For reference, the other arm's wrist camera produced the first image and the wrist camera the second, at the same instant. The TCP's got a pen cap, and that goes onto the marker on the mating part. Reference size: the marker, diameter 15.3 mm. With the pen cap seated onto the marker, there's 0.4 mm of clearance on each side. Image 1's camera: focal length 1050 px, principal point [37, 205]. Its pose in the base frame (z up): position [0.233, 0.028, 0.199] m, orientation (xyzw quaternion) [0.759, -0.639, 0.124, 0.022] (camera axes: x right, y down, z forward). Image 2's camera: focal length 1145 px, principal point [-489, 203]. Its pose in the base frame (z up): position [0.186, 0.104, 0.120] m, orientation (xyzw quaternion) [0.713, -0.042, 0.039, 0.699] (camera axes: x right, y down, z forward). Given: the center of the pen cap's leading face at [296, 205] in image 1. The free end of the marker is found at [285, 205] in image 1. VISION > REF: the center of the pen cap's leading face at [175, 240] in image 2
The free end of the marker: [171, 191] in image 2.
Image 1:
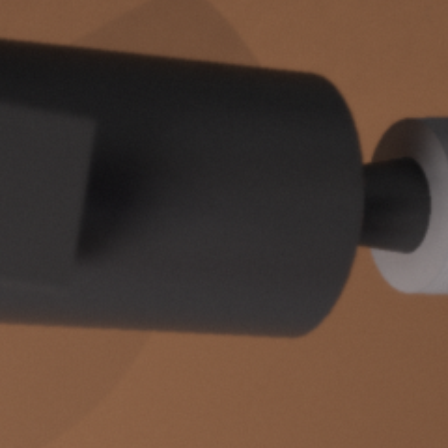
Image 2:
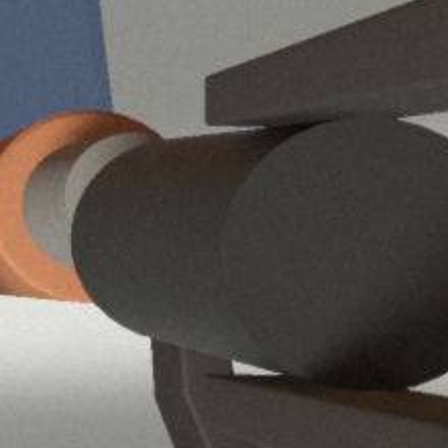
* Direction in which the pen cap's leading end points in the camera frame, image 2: [0.12, 0.00, 0.99]
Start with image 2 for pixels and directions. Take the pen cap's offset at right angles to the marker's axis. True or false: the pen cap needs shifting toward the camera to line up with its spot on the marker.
False
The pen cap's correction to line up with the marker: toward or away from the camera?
Away
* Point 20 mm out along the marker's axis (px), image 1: [28, 205]
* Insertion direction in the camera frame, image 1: [0.99, 0.00, 0.16]
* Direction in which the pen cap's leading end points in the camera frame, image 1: [0.97, 0.07, 0.22]
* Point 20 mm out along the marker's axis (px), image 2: [267, 174]
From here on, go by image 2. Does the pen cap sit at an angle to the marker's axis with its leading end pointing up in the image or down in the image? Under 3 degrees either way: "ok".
Up
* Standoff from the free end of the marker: 1.0 mm
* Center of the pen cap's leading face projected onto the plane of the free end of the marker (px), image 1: [310, 205]
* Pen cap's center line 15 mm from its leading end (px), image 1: [98, 189]
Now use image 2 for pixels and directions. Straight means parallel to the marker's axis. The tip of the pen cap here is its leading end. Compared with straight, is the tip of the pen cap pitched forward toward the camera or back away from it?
The tip is pitched forward toward the camera.
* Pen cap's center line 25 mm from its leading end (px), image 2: [333, 252]
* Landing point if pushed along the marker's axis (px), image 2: [171, 240]
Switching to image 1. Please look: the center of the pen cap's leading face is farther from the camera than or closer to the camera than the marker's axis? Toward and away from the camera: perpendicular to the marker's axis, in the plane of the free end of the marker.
Closer
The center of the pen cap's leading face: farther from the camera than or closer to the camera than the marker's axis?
Closer
